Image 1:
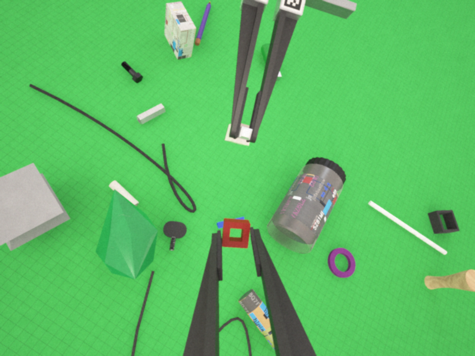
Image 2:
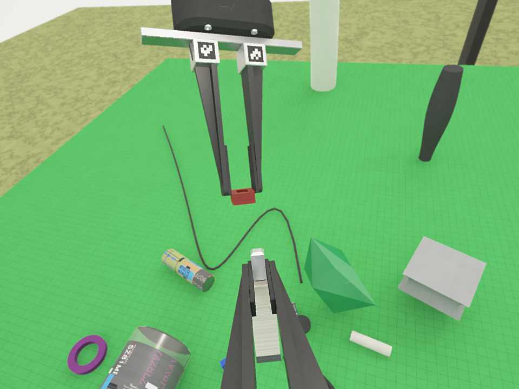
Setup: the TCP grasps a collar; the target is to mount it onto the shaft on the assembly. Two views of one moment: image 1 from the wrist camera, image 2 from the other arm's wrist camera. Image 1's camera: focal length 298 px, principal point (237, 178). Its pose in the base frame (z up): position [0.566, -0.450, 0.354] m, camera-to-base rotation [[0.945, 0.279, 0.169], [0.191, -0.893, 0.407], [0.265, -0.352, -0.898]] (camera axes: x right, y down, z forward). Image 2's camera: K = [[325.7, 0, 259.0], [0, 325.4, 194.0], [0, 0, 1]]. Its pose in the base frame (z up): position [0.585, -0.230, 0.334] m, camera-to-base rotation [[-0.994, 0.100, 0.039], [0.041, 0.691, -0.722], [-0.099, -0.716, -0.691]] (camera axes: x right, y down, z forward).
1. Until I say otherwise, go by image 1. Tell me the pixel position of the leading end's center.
(235, 231)
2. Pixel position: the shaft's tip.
(246, 133)
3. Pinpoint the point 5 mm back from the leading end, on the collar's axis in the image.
(235, 233)
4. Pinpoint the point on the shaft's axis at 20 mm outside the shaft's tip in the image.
(251, 132)
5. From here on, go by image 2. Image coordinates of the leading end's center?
(243, 201)
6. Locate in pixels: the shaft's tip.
(257, 250)
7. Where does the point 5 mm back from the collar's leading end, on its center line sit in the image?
(242, 195)
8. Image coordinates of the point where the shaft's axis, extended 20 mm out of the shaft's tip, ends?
(253, 216)
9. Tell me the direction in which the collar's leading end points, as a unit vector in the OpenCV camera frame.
[0.07, 0.97, 0.23]
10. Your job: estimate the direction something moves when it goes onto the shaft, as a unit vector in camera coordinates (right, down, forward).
[0.10, 0.96, 0.25]
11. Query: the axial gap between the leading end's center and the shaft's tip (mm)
11.3 mm
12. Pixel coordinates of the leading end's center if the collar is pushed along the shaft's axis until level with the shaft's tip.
(244, 216)
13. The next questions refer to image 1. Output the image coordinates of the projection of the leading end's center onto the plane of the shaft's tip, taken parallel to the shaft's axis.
(233, 226)
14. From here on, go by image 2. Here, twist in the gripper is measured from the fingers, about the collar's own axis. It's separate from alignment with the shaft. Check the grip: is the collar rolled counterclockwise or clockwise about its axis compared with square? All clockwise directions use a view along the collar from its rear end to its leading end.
Clockwise
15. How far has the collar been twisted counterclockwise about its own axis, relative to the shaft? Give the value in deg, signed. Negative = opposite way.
9
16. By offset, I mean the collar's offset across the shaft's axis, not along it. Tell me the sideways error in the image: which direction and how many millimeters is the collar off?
Left, 5.4 mm
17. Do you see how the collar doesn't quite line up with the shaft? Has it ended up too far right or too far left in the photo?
It's ended up too far left.
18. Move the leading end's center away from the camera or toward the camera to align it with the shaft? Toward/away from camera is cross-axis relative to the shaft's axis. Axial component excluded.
Toward
